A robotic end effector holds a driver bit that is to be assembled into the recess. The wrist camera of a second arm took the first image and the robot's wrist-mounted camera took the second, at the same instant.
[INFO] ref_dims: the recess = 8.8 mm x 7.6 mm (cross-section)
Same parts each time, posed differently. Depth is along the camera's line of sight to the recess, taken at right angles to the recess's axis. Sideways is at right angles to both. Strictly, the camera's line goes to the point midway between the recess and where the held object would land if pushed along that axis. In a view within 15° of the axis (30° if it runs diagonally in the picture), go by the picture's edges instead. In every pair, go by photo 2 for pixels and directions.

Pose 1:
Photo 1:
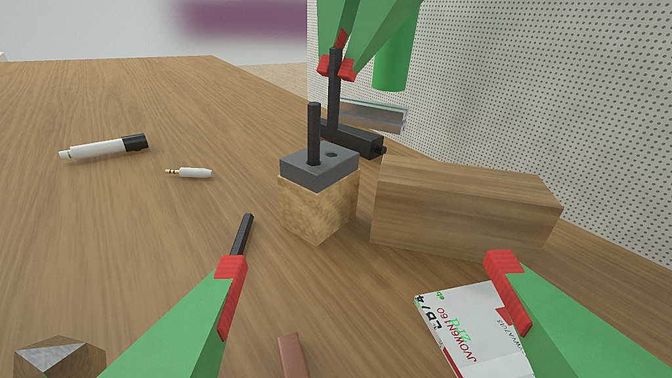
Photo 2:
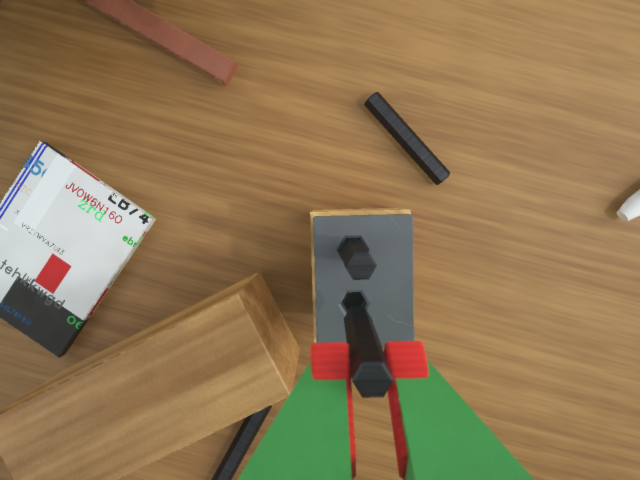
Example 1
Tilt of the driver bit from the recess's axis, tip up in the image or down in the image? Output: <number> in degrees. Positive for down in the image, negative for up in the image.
0
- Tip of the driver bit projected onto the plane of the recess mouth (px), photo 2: (354, 304)
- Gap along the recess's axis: 18 mm

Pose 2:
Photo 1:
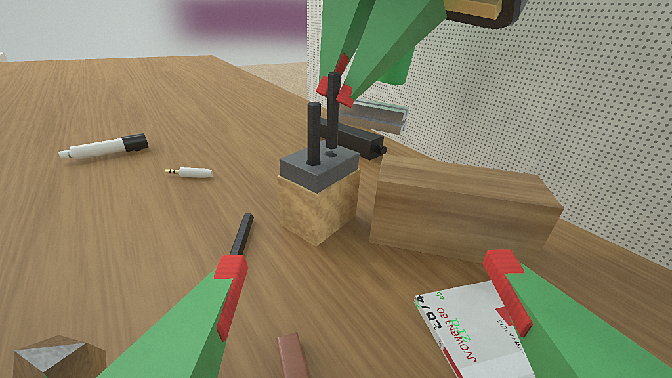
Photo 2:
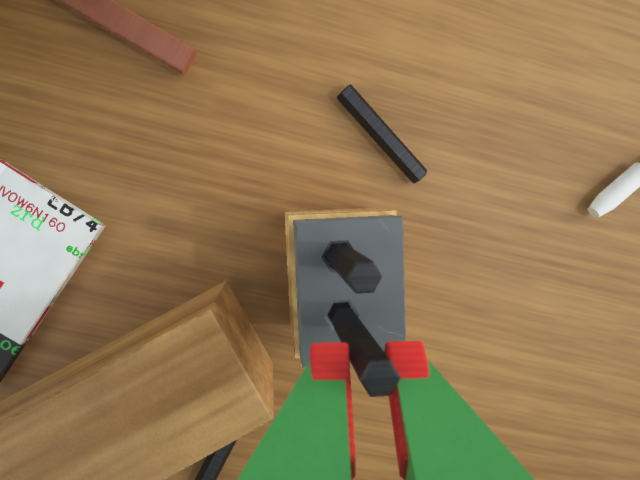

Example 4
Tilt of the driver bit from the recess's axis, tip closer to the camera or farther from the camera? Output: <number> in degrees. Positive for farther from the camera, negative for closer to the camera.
1
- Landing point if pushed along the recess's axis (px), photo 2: (341, 315)
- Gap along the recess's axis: 5 mm

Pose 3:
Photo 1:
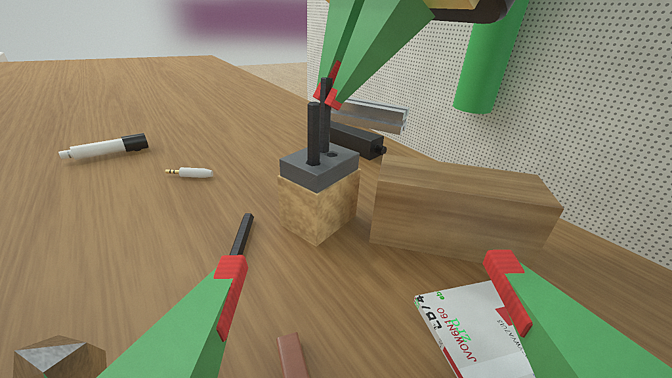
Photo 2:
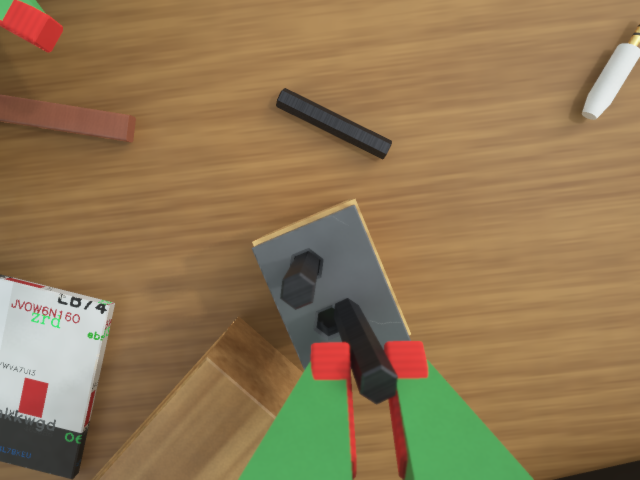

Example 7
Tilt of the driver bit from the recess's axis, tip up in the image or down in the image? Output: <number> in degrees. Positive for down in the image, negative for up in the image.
-4
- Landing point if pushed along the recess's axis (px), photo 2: (345, 310)
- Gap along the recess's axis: 1 mm

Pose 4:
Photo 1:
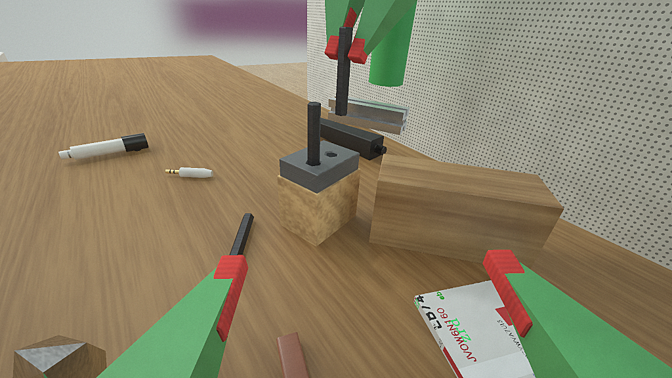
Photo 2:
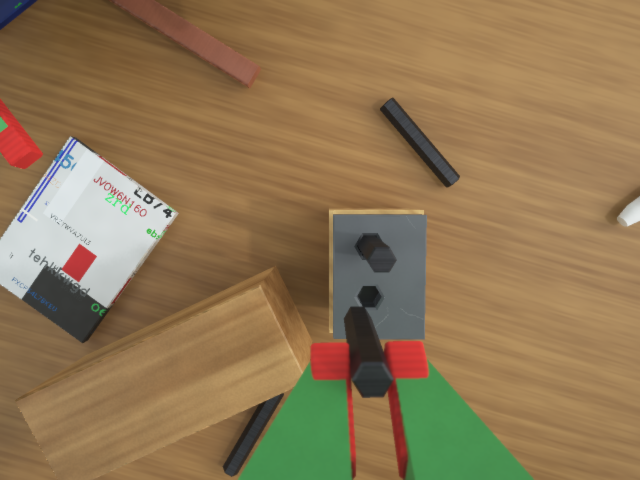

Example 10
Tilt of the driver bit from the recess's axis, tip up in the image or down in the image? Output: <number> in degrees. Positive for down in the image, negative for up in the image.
0
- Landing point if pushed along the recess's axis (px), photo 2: (352, 297)
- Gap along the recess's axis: 28 mm

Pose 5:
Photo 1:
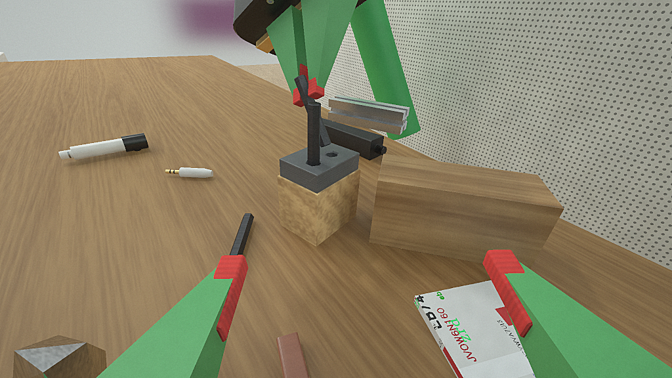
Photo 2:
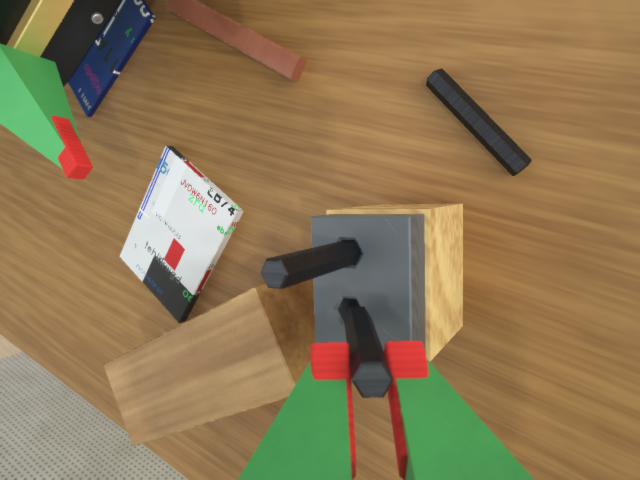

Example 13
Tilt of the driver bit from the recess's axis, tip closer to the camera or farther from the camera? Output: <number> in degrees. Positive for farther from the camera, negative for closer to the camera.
27
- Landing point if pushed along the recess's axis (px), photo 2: (364, 314)
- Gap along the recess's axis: 4 mm

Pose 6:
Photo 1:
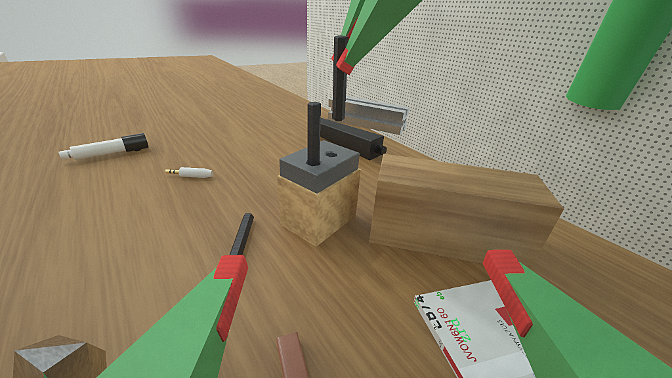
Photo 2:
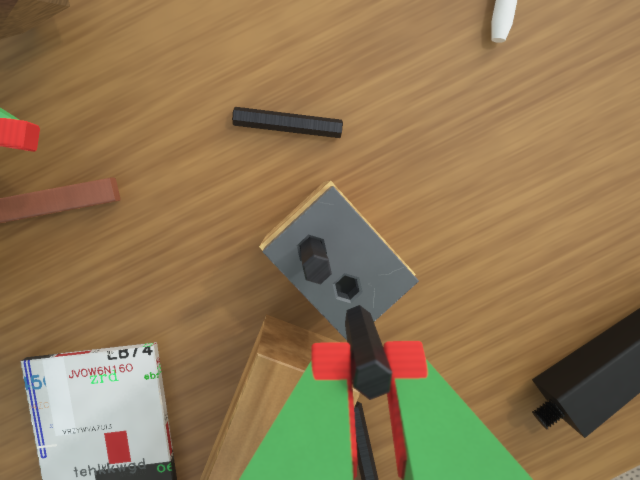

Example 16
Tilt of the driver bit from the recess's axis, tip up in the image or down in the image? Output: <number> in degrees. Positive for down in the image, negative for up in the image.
2
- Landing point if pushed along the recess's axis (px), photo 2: (348, 298)
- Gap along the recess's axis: 24 mm
